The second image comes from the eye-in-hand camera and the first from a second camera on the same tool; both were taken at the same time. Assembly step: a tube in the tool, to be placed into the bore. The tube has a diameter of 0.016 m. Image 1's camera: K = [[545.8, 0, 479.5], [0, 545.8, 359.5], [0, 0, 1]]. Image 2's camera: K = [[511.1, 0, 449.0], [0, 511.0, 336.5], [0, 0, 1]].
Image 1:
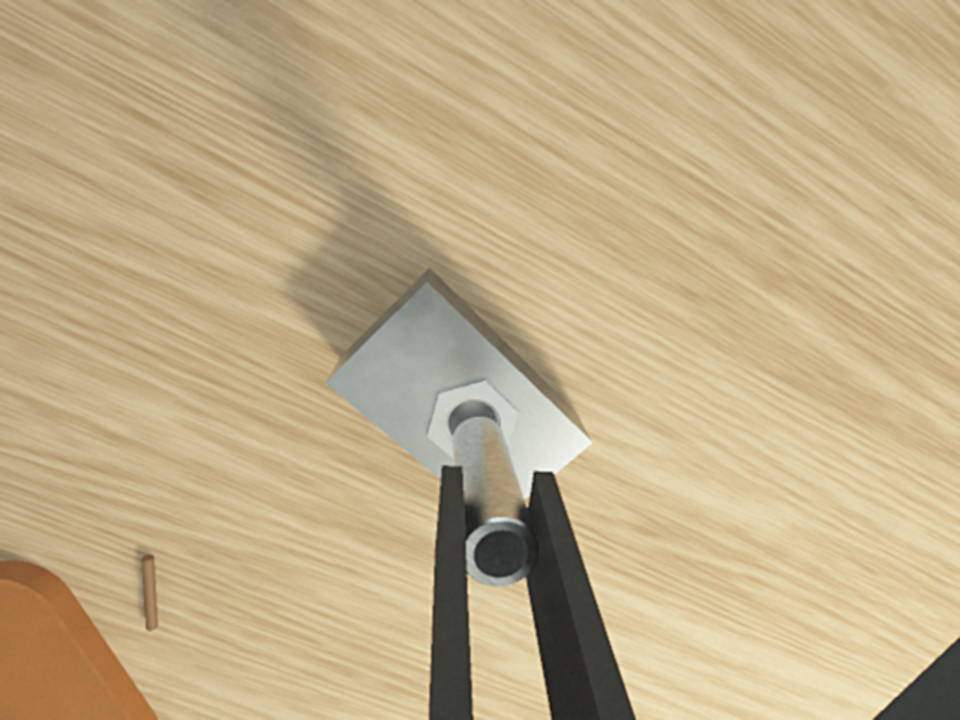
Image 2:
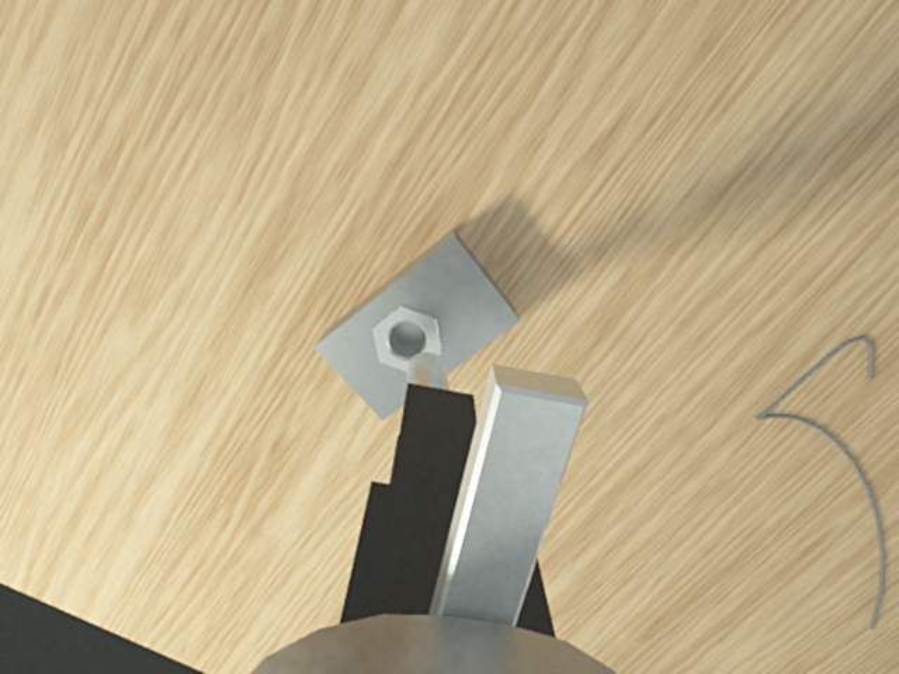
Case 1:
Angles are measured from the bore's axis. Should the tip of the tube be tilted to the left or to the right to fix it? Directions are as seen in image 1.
The tip should be tilted to the right.
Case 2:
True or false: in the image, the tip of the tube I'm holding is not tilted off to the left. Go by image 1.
False
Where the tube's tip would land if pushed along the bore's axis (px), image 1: [474, 399]
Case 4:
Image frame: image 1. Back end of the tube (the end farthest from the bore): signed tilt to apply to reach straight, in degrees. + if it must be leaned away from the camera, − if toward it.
6°
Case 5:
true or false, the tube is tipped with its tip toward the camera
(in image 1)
false
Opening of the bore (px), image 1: [472, 424]
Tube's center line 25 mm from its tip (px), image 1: [485, 479]
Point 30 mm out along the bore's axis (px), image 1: [476, 468]
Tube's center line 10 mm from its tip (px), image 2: [427, 380]
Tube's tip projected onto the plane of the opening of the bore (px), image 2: [428, 343]
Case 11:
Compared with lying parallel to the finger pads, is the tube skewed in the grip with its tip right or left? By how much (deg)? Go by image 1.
1 deg left
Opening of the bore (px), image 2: [407, 340]
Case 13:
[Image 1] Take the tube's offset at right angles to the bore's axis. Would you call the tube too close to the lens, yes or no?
Yes
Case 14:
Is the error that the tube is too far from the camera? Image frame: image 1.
No
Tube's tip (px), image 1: [478, 441]
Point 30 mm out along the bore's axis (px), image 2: [402, 365]
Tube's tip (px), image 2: [425, 369]
